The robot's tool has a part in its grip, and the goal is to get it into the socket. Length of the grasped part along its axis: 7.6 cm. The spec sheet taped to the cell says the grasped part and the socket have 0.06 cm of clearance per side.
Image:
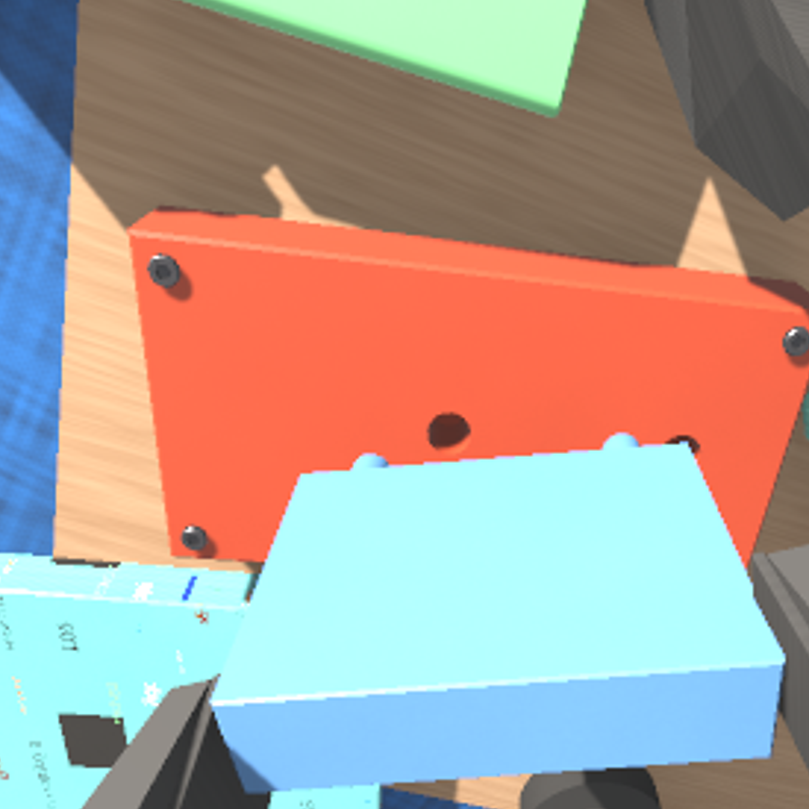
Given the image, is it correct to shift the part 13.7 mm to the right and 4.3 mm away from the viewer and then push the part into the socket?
No. Tilt the part's tail end 2.3° to the right, pivoting on its leading end. Twist it 11.3° clockwise, as seen from its tail end. Then make that move, and guide it straight in.
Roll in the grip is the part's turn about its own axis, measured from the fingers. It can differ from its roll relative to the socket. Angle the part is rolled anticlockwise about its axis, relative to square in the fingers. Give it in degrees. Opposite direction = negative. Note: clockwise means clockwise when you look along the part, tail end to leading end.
-8.2
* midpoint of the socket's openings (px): [566, 444]
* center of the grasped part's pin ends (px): [496, 461]
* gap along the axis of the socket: 10.2 mm
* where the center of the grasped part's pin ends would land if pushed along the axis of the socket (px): [493, 439]
